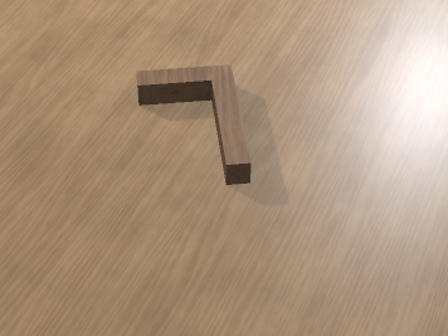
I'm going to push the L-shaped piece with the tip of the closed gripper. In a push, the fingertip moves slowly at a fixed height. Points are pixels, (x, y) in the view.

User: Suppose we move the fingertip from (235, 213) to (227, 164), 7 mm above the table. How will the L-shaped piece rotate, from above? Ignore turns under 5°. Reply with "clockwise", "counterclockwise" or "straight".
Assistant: straight
